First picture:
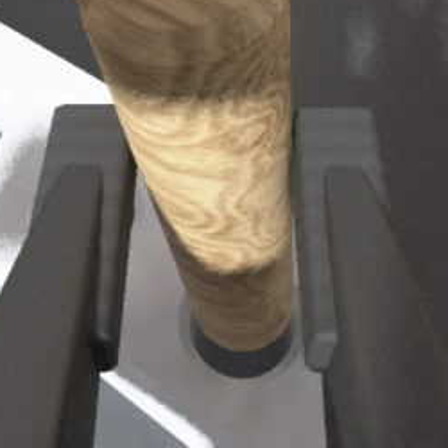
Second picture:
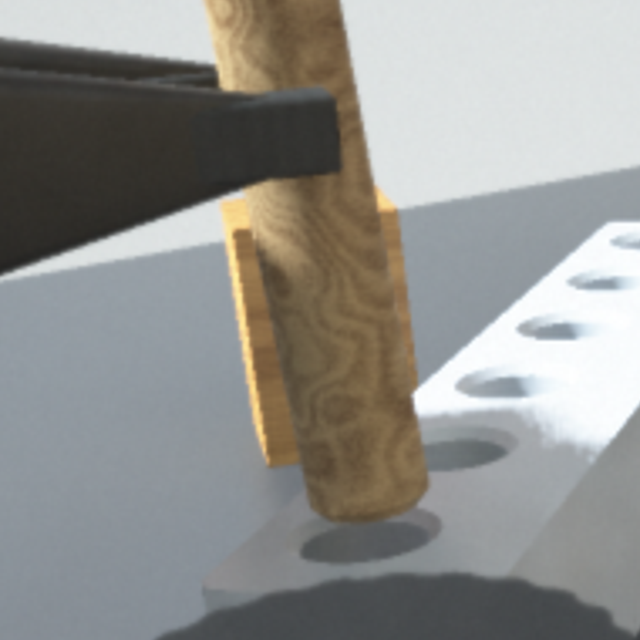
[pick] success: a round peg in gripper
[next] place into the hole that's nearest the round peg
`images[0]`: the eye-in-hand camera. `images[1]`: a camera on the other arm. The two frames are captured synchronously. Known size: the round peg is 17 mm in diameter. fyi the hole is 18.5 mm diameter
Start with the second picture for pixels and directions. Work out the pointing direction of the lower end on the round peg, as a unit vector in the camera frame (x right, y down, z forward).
[0.15, 0.93, 0.35]
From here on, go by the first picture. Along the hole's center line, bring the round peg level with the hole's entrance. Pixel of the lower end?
(244, 308)
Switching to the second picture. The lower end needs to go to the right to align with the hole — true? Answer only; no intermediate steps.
no
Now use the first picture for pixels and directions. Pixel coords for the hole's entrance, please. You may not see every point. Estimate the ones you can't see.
(242, 317)
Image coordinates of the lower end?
(244, 300)
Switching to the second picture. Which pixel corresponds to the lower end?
(372, 508)
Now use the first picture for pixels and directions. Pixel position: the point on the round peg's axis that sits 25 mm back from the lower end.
(233, 245)
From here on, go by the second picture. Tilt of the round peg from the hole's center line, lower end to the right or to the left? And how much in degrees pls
3 deg right
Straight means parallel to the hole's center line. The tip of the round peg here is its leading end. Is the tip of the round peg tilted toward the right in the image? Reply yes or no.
yes
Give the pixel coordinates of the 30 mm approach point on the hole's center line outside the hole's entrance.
(336, 325)
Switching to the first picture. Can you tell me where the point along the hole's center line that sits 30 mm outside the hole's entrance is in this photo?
(243, 243)
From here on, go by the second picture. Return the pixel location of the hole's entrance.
(364, 533)
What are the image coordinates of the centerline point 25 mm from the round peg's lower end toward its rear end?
(338, 333)
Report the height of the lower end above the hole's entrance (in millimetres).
3.5
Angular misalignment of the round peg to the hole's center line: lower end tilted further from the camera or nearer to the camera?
nearer
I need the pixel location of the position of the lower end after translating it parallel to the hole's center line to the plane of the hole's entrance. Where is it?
(375, 531)
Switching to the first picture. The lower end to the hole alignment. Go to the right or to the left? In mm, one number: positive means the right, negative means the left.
-0.2
